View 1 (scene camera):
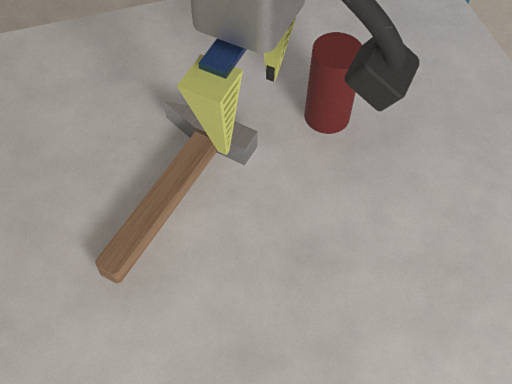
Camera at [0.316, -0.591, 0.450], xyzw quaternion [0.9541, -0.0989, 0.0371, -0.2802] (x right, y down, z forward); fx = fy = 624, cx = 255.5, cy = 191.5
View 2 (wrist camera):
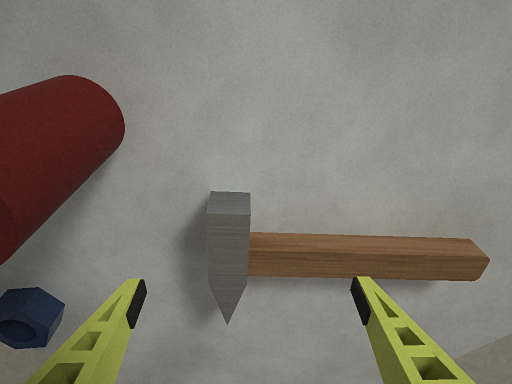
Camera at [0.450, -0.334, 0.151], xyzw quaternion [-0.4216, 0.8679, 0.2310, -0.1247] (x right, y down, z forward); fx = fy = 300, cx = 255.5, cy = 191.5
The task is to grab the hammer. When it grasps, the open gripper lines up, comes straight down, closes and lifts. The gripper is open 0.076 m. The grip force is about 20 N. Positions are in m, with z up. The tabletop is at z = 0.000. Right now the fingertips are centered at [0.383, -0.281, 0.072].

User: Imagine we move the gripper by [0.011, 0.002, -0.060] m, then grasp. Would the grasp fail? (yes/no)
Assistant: yes

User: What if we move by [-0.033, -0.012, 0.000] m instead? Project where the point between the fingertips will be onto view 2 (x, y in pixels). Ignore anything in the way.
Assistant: [324, 315]

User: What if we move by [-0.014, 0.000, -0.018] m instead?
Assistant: [269, 271]
